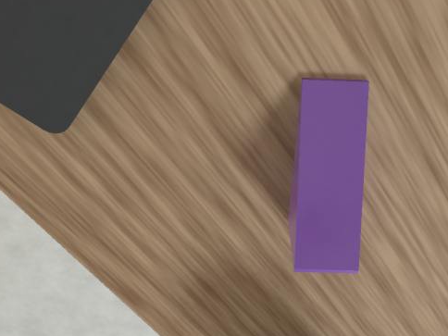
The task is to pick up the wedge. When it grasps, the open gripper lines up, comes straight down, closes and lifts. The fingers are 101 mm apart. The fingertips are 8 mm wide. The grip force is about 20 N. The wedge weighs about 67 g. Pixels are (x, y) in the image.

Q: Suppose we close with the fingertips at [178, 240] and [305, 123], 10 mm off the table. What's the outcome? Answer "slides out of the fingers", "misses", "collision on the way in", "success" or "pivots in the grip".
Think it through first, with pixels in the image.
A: Way in: a finger hits the wedge at [311, 130].
Answer: collision on the way in
